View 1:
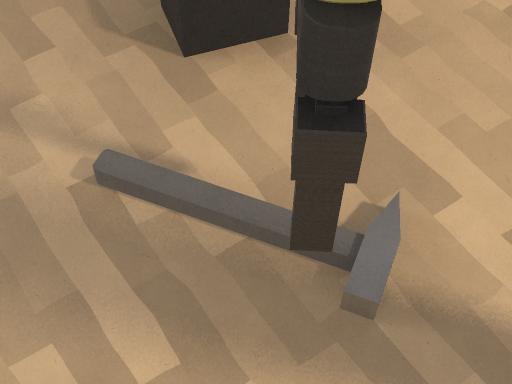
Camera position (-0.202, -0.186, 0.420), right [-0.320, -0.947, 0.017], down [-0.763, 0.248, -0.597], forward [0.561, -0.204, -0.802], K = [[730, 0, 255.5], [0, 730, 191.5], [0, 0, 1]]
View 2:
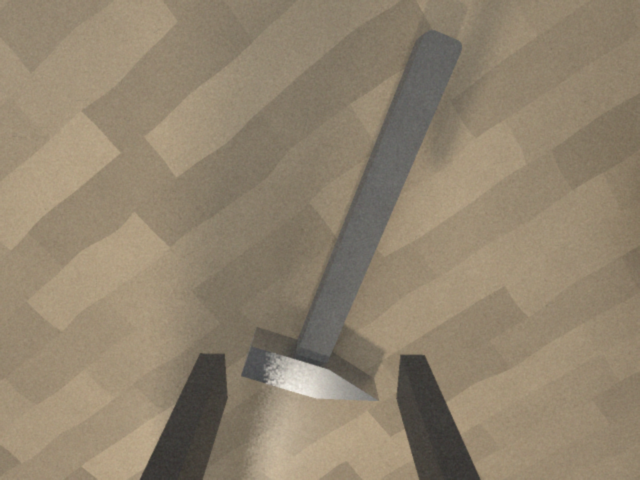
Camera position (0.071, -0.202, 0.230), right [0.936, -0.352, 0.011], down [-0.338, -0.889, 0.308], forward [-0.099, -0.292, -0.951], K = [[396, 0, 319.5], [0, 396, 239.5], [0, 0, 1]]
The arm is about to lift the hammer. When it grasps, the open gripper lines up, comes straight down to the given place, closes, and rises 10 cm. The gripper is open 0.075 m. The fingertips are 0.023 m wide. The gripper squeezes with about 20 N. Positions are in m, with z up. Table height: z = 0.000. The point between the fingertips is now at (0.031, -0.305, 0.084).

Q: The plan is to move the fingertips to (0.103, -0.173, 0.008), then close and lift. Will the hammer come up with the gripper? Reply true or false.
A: false

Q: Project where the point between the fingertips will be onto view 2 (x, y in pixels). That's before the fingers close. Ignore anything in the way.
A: (353, 32)
